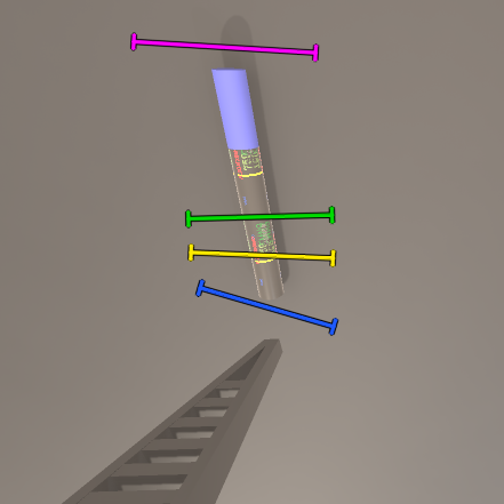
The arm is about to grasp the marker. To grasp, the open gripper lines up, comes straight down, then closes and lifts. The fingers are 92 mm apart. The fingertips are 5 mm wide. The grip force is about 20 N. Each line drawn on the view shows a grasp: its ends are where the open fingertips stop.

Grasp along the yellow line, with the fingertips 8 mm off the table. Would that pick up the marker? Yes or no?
Yes
